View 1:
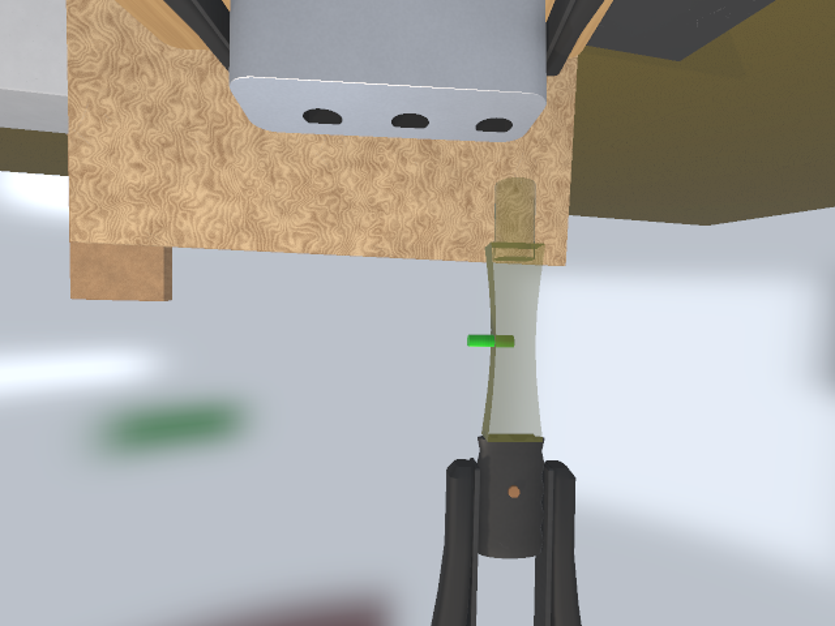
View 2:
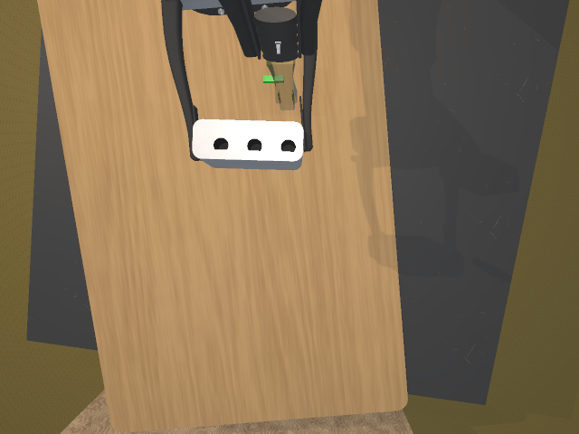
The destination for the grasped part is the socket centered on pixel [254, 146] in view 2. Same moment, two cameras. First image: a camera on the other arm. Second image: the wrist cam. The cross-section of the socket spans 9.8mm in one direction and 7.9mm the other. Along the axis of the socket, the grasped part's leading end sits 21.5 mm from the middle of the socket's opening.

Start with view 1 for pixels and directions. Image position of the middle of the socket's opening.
(410, 122)
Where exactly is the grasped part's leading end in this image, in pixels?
(515, 183)
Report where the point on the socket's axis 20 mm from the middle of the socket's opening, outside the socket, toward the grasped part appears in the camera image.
(410, 199)
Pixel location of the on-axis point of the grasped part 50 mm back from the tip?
(511, 412)
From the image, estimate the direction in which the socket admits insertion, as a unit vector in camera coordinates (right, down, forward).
[0.00, -1.00, 0.03]
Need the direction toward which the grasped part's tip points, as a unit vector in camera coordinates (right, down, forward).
[0.02, -1.00, 0.03]
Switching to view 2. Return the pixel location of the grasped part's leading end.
(287, 106)
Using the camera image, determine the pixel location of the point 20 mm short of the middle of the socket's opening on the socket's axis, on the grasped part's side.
(250, 137)
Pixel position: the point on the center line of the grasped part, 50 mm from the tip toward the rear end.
(281, 62)
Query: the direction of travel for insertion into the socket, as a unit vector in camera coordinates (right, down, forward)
[-0.01, 0.01, 1.00]
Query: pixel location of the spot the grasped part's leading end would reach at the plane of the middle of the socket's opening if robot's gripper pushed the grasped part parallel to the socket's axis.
(288, 118)
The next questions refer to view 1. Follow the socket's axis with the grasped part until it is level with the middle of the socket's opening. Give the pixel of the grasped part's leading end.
(514, 87)
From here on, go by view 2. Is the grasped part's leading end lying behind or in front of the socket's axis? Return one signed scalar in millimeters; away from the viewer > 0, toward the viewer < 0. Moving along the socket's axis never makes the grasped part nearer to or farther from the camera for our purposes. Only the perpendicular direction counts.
+11.6
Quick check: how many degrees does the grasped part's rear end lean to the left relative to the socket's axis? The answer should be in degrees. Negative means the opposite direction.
+1
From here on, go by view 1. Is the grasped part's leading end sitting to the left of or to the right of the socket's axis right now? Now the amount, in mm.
Right, 24.8 mm
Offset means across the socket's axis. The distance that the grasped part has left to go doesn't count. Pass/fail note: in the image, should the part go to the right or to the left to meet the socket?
To the left
